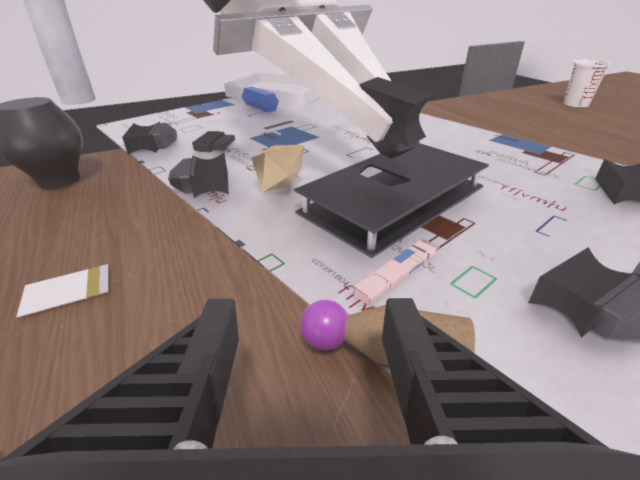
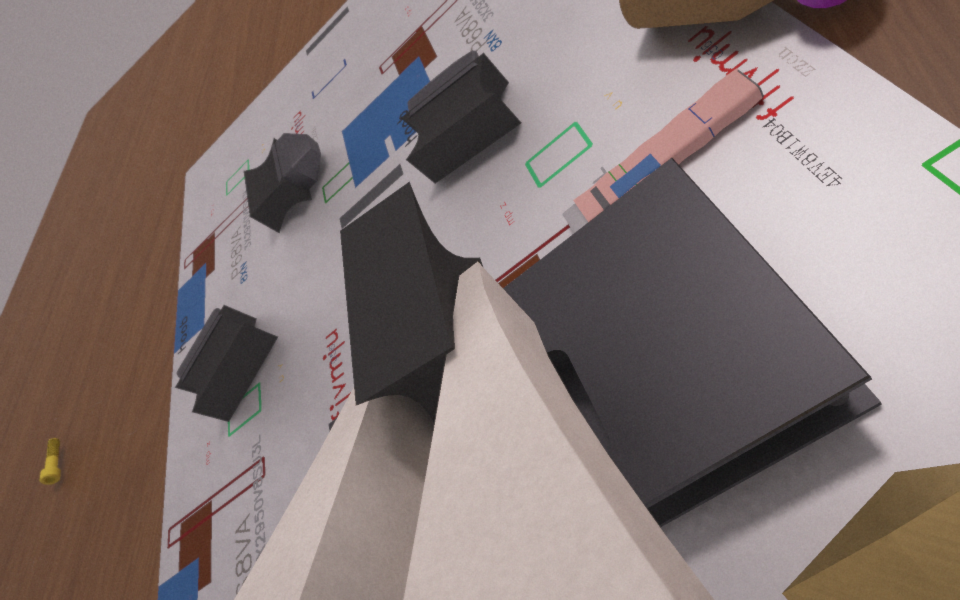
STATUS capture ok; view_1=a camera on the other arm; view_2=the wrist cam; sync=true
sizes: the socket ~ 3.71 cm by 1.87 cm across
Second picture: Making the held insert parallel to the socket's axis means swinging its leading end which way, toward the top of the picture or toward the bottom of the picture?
up
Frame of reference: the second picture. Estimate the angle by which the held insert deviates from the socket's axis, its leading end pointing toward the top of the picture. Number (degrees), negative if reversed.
-8
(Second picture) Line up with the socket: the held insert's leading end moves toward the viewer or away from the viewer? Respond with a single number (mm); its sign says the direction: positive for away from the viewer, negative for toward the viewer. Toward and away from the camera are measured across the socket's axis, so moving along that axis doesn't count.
-3
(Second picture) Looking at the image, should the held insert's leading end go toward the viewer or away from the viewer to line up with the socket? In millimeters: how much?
3 mm toward
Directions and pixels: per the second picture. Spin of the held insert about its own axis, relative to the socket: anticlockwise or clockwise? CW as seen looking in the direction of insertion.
clockwise
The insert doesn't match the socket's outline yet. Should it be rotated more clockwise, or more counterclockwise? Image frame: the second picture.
It should be rotated more counterclockwise.
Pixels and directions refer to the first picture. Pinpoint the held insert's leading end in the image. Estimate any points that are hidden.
(388, 153)
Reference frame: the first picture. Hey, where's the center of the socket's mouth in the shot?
(382, 175)
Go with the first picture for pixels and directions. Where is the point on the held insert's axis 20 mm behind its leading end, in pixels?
(391, 125)
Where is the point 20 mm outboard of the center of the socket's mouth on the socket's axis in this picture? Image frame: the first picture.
(384, 147)
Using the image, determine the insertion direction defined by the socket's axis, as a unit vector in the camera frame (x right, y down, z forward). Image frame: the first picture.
[0.01, 0.82, 0.58]
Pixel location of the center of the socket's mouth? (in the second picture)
(554, 415)
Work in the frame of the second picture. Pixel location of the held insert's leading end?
(510, 384)
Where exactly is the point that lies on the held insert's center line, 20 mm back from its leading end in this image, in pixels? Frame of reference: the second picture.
(458, 340)
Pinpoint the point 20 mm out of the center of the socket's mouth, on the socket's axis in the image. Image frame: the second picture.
(505, 391)
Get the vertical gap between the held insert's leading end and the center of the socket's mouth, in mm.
16
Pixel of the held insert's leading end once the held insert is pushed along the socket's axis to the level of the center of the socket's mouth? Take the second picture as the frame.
(549, 404)
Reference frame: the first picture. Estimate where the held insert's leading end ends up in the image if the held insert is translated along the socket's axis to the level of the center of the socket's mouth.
(385, 176)
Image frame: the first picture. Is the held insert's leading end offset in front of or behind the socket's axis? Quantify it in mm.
2 mm in front
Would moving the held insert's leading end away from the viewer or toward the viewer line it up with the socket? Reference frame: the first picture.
away
